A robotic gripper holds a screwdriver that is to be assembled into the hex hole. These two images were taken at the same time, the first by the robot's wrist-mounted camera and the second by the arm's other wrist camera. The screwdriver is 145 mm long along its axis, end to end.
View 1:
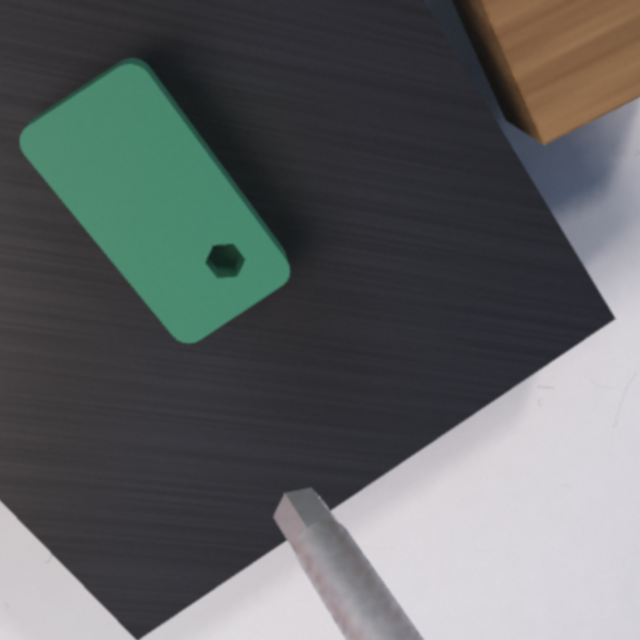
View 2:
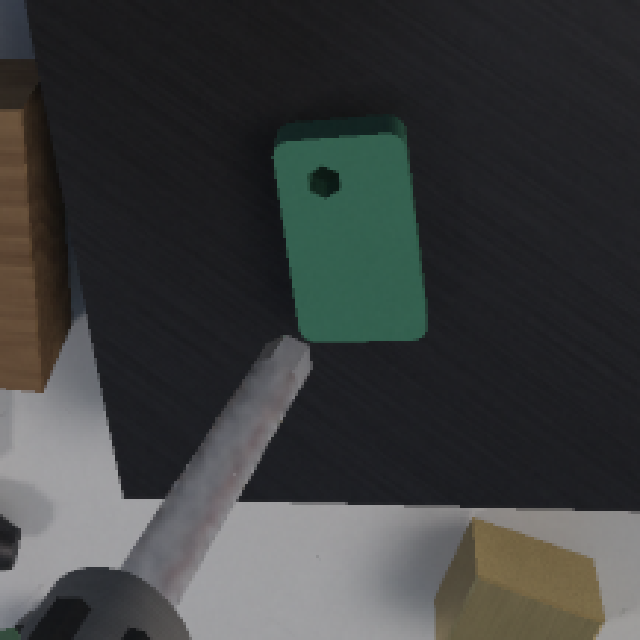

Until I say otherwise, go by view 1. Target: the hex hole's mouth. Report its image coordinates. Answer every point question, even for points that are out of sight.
[225, 261]
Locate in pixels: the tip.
[299, 509]
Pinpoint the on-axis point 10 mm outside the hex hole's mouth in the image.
[226, 275]
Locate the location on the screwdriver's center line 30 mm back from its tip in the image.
[379, 632]
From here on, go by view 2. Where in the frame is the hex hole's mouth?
[323, 182]
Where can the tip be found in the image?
[289, 355]
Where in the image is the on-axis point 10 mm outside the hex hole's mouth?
[321, 202]
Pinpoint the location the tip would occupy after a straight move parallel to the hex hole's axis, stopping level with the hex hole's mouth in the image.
[319, 128]
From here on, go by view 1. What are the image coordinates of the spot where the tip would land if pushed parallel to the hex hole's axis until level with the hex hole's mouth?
[261, 313]
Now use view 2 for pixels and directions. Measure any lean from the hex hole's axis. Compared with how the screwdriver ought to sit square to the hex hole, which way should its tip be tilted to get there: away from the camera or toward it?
Toward it
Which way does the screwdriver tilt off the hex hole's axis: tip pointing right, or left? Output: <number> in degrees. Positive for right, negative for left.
9.8
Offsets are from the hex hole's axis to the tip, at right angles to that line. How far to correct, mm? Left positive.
-2.1 mm
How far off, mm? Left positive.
2.1 mm
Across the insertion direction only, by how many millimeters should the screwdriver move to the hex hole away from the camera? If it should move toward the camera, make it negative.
+11.5 mm
